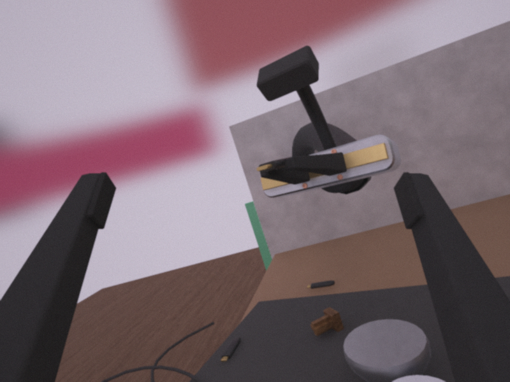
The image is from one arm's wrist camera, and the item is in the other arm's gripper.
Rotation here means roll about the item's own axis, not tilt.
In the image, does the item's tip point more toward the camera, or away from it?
toward
